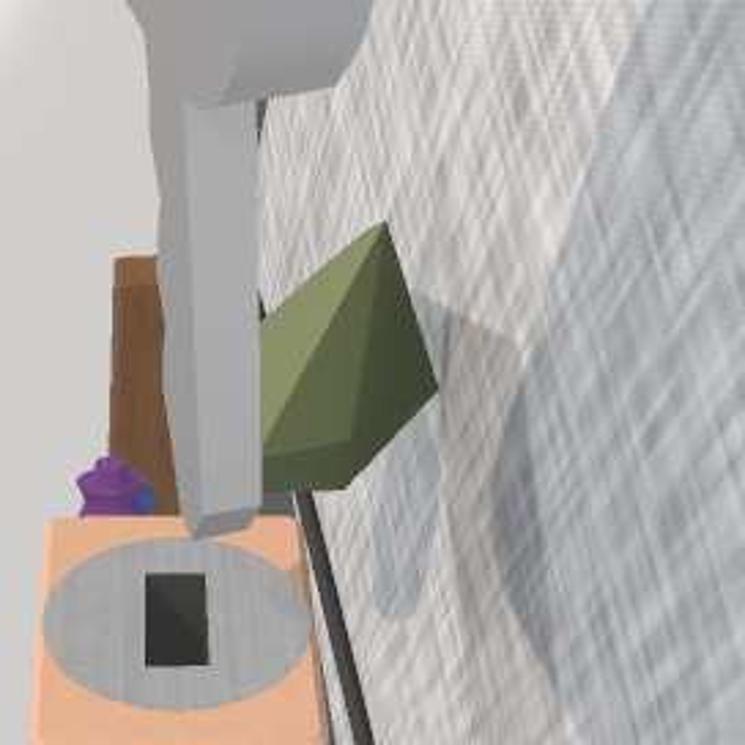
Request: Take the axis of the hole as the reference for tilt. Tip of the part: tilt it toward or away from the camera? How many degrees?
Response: Toward, 2.5°
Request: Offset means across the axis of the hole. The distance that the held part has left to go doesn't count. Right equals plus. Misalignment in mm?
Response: 1.6 mm
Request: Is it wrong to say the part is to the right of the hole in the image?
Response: No
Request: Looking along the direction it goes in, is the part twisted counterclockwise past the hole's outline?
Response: Yes.
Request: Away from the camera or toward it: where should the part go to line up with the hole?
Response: Away from it
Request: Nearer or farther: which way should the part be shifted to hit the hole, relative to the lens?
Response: Farther
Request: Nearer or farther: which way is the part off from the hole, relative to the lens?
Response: Nearer
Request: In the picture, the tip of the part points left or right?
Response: right
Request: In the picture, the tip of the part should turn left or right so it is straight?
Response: left
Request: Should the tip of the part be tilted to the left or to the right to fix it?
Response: The tip should be tilted to the left.
